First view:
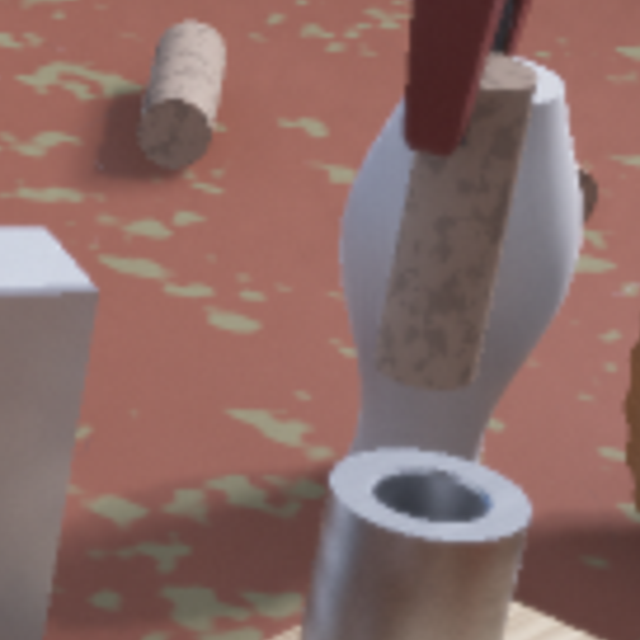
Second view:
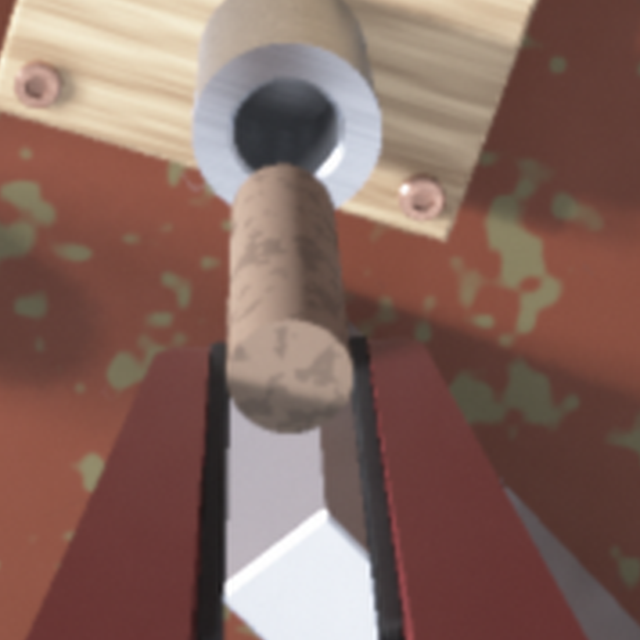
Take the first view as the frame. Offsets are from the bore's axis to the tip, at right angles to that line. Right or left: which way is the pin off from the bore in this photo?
It's off to the left.
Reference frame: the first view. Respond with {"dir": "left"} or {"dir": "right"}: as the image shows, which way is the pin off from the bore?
{"dir": "left"}
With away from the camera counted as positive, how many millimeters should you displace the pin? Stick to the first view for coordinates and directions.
-1.3 mm
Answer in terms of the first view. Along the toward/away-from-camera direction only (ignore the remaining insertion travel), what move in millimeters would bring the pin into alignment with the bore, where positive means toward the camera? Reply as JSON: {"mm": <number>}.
{"mm": 1.3}
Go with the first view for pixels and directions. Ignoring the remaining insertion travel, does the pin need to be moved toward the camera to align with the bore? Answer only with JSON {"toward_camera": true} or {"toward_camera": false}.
{"toward_camera": true}
